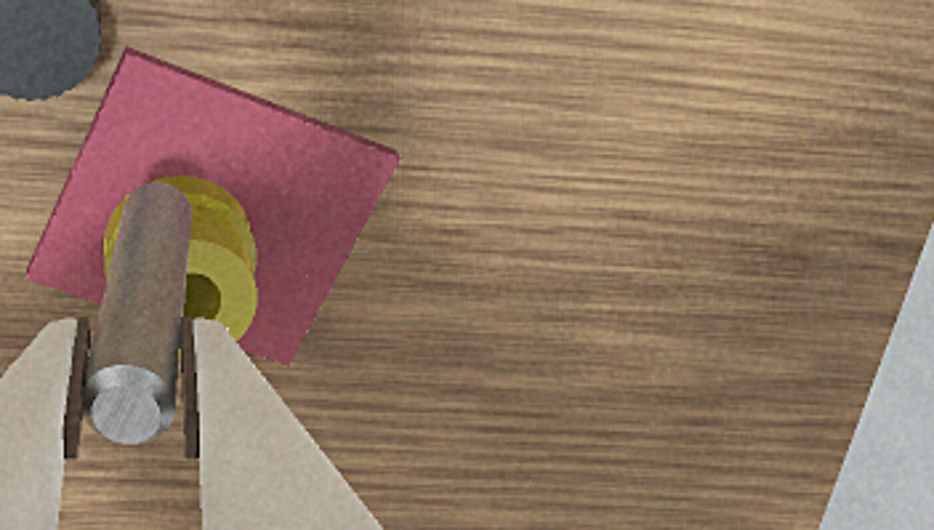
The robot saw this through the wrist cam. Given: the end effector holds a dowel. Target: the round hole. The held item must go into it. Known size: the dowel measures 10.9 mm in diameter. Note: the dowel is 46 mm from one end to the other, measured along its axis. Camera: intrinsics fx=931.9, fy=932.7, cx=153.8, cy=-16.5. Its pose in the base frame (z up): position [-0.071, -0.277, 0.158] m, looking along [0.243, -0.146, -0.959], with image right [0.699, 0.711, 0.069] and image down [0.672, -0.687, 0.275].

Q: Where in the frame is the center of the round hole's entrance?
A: (187, 302)
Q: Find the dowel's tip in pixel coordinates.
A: (158, 208)
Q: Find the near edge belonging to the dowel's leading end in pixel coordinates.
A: (154, 186)
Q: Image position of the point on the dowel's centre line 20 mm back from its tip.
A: (147, 281)
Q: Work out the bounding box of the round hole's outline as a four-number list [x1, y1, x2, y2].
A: [154, 272, 221, 331]
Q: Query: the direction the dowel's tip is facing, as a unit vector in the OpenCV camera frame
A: [0.08, -0.27, 0.96]
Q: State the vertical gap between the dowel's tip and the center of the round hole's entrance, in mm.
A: 2.1 mm
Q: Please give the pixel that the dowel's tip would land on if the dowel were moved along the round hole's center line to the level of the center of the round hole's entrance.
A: (157, 202)
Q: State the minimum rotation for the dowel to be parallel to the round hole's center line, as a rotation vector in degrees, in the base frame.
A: [-6, 6, 0]
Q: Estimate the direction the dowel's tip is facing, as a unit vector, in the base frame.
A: [0.11, 0.11, -0.99]
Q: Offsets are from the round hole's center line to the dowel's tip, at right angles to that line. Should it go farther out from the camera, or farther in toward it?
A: Farther out from the camera, 19.4 mm.
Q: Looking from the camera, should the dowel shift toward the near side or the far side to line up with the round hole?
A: Far side
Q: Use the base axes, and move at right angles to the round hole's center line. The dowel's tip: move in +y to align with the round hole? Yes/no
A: No
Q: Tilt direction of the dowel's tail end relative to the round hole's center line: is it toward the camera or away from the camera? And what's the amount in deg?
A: Toward, 1 degree
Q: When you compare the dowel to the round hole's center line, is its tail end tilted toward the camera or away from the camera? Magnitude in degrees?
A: Toward, 1 degree
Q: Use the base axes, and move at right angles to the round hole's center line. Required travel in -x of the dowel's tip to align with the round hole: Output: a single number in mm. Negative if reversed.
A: -17.1
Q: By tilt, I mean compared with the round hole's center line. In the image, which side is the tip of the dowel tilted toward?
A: Right
